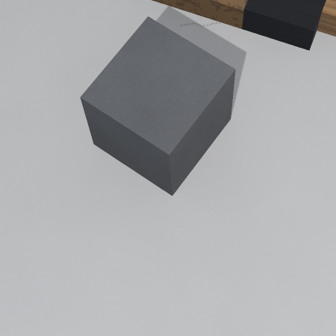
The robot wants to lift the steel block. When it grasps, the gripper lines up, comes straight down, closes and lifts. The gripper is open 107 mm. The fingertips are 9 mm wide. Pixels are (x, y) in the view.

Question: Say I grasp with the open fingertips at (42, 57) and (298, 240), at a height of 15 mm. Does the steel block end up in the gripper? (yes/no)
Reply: yes
